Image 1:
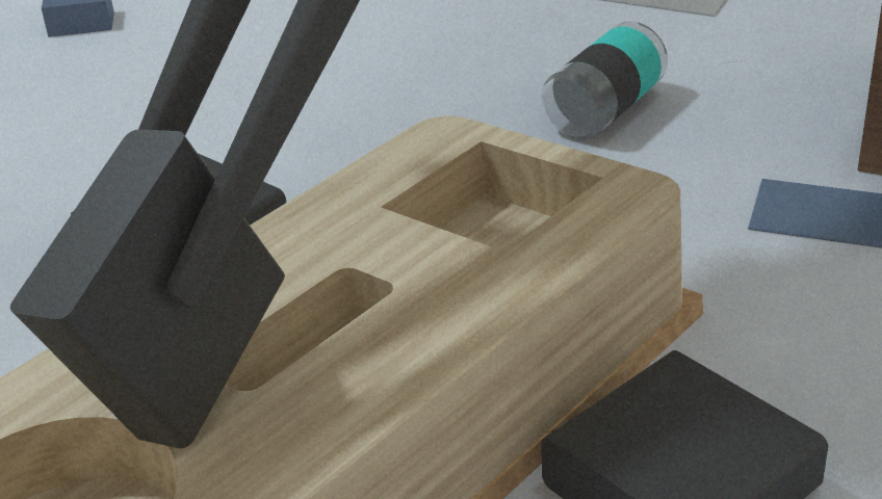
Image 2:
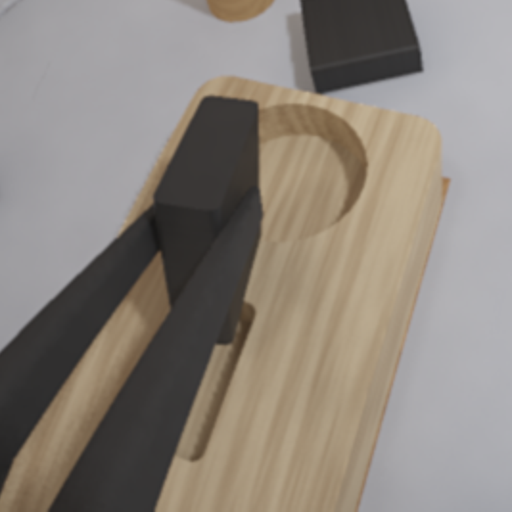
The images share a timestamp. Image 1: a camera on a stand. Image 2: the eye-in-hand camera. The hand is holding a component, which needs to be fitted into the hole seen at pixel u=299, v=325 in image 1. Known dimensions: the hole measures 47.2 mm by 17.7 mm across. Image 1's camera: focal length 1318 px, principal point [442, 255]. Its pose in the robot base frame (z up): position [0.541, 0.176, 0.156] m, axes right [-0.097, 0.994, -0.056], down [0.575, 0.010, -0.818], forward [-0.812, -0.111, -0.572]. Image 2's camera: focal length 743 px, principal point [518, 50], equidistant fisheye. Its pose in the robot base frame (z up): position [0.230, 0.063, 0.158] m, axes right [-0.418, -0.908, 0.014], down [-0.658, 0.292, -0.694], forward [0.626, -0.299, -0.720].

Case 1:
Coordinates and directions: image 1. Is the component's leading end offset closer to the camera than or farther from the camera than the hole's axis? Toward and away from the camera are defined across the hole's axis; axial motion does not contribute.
closer
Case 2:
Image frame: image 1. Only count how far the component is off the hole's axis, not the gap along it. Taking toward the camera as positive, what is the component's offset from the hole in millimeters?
14.9 mm
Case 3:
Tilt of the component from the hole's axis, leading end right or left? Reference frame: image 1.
right
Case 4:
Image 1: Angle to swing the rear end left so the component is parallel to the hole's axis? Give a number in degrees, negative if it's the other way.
-18.3
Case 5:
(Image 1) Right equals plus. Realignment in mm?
19.4 mm
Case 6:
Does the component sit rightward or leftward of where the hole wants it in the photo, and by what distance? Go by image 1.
Leftward, 19.4 mm
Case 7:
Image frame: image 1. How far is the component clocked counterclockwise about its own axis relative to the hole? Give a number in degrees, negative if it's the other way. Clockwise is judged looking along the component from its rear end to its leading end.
13.1
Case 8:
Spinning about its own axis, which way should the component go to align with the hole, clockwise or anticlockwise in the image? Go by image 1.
It should go clockwise.
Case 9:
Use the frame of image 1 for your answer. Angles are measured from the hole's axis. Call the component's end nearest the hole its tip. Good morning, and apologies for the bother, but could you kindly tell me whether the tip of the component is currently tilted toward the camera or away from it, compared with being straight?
Away
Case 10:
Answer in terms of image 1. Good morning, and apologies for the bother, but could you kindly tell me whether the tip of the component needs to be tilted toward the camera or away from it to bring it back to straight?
Toward
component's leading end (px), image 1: [212, 352]
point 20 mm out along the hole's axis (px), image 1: [284, 249]
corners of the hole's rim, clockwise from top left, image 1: [193, 367], [345, 264], [400, 286], [247, 395]
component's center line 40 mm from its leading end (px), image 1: [108, 229]
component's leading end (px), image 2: [220, 279]
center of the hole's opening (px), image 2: [200, 373]
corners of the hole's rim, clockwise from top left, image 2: [202, 287], [259, 305], [200, 465], [139, 442]
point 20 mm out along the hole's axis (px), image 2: [176, 346]
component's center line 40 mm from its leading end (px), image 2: [210, 157]
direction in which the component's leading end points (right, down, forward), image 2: [-0.17, 0.89, 0.43]
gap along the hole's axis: 0.0085 m
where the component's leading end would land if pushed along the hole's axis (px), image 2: [228, 293]
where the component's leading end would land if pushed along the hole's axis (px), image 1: [220, 384]
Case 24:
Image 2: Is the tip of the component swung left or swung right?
It's swung left.
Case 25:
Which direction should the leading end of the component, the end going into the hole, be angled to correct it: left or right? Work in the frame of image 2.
right
